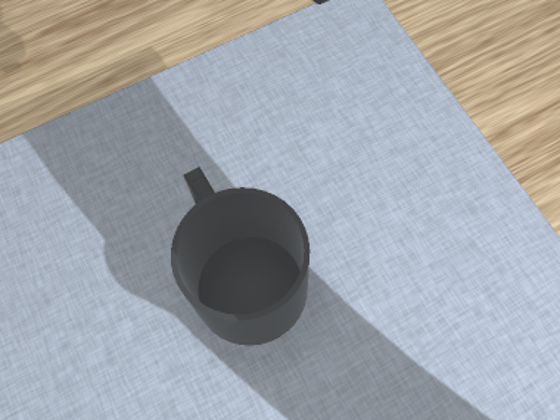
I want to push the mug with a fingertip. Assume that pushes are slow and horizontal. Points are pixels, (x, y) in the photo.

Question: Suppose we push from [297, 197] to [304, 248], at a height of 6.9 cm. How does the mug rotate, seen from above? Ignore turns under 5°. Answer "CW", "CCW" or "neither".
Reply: CW
